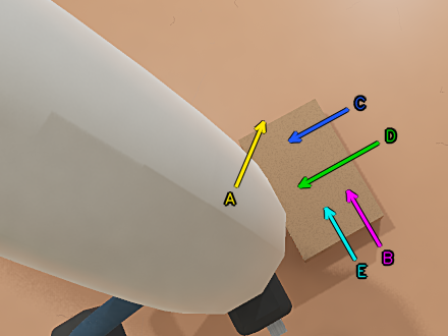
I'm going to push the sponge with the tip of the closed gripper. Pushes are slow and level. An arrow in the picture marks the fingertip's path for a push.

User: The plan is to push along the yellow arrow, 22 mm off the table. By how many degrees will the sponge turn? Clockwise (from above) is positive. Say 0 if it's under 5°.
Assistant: 22
